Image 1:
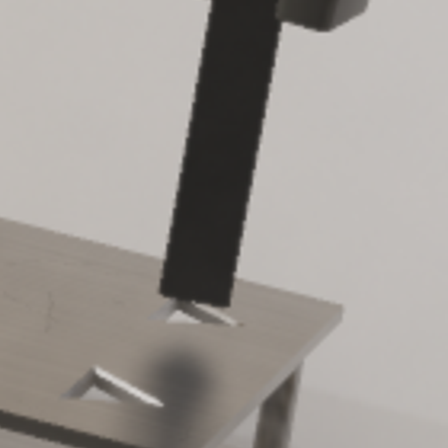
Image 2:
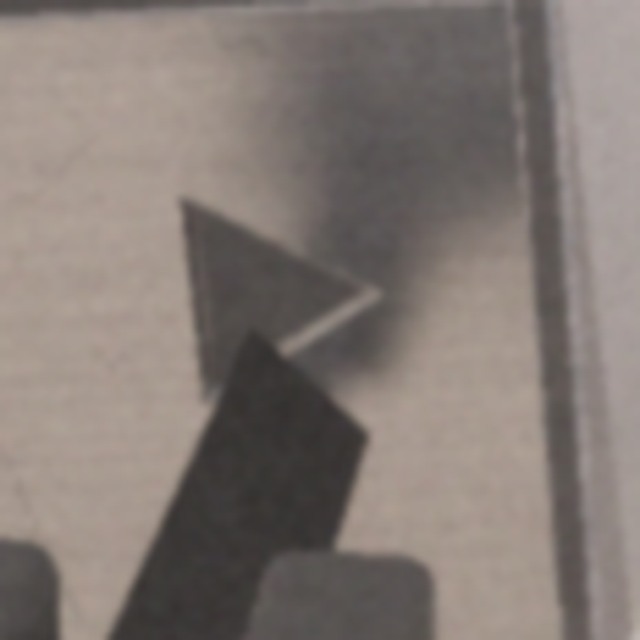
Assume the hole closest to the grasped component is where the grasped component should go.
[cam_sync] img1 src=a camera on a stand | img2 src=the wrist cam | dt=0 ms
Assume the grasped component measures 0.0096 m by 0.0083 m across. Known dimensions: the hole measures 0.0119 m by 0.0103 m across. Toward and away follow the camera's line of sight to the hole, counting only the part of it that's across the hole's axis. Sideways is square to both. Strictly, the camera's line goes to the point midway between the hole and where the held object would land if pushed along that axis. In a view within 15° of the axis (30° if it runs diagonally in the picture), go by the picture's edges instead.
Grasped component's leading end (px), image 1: (195, 297)
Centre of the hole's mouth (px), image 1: (190, 312)
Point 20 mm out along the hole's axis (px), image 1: (213, 172)
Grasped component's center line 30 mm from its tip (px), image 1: (234, 85)
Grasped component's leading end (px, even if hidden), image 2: (281, 407)
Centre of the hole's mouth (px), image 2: (255, 298)
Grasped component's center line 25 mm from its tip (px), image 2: (209, 588)
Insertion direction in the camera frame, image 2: [0.04, -0.29, 0.95]
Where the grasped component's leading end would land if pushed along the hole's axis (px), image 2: (292, 382)
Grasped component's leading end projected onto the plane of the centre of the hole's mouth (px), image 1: (190, 326)
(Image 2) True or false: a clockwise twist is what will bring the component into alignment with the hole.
False
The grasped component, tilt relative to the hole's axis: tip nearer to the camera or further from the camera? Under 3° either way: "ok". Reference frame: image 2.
ok
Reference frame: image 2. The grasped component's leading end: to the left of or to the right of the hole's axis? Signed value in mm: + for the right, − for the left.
4.2
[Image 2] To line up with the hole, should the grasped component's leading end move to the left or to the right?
Left
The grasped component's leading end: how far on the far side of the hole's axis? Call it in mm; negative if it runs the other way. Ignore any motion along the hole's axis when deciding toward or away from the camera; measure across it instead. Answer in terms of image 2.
3.8
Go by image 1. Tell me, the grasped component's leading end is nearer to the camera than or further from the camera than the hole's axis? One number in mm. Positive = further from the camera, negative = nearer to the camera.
-5.7
